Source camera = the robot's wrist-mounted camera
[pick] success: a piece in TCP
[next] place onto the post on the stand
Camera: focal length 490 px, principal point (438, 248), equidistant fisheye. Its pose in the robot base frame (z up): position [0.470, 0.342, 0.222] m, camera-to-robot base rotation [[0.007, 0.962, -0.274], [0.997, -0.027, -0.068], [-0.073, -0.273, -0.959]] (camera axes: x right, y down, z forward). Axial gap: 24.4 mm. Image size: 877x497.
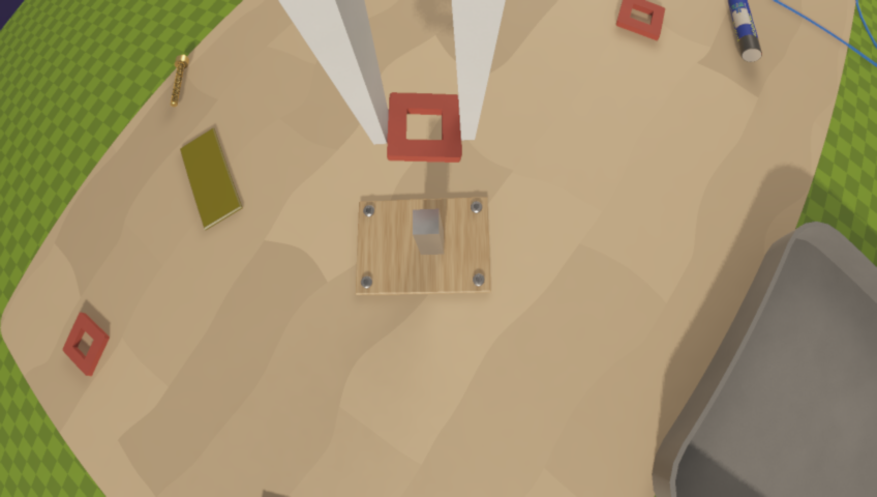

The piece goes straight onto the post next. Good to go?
Not yet. Swing the piece's upper end 9 degrees left and 3 degrees farther from the camera, pivoting on its leading end. Move the piece 7.9 mm left and 27.9 mm closer to the camera. Then guide it straight on.
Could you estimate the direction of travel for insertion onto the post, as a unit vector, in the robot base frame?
[0.00, 0.00, -1.00]
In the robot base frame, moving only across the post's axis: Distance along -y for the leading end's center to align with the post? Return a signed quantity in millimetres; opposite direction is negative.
1.6
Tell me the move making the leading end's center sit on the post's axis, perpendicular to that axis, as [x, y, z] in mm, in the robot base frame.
[28.9, -1.6, 0.0]
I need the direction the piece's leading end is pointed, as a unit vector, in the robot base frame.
[-0.01, -0.16, -0.99]
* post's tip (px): (425, 221)
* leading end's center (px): (424, 129)
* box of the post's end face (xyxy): [412, 208, 439, 234]
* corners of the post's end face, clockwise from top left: (412, 209), (439, 208), (439, 233), (412, 234)
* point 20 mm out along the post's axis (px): (420, 204)
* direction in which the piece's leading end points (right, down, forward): [-0.08, 0.26, 0.96]
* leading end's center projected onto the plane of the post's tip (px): (429, 157)
